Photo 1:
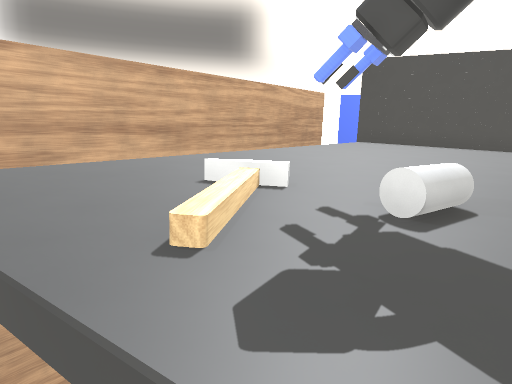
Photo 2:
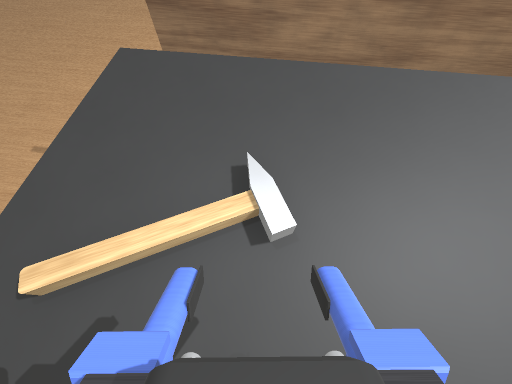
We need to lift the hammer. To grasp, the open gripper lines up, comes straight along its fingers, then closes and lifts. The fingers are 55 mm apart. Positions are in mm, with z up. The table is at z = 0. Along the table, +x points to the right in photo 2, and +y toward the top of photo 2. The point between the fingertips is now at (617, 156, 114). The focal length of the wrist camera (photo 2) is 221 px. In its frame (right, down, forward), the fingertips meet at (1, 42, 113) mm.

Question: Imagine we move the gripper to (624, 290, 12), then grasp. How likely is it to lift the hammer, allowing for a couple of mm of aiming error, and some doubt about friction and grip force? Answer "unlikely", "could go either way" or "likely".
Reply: could go either way
